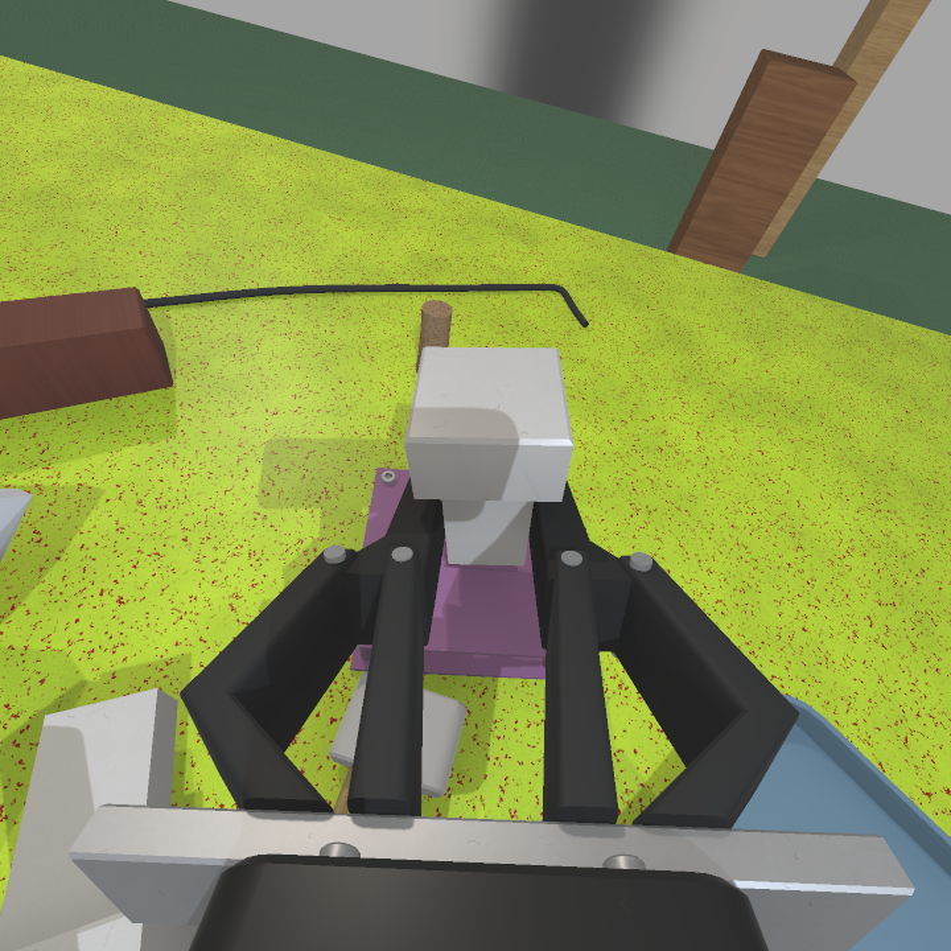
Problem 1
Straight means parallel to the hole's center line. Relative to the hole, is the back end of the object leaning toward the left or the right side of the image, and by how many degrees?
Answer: Toward the left side, 9 degrees
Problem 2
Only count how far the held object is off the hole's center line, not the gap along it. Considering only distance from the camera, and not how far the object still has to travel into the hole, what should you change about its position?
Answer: Move it farther from the camera
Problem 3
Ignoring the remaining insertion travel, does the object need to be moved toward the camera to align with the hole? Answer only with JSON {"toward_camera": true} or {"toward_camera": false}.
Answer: {"toward_camera": false}
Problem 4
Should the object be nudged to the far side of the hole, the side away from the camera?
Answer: Yes
